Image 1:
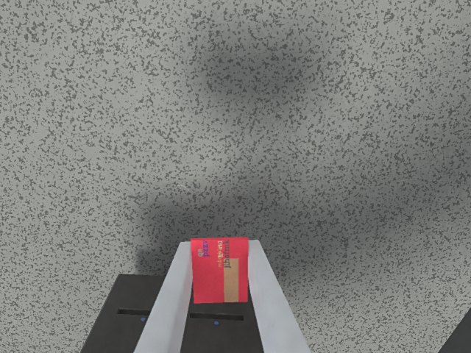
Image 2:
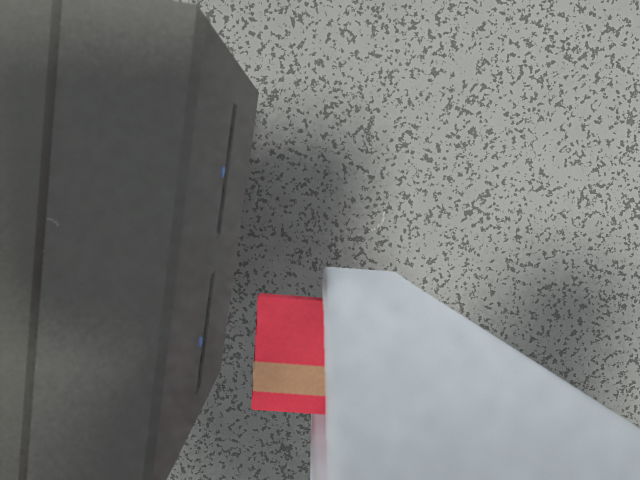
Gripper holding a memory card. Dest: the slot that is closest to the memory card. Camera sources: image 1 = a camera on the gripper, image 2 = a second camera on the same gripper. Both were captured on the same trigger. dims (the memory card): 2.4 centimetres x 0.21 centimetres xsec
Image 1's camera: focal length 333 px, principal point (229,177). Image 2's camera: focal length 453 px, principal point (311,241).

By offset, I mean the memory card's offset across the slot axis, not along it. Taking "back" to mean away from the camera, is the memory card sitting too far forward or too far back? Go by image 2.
too far forward
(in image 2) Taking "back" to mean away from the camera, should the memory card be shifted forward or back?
back
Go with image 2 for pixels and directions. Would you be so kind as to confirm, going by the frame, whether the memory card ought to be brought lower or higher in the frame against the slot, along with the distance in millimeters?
Higher, 2.2 mm
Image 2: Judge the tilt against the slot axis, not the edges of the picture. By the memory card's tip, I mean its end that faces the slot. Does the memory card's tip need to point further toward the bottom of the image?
No
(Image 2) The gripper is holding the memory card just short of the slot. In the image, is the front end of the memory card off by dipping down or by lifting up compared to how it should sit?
down
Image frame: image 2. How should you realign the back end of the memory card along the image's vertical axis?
Tilt it down
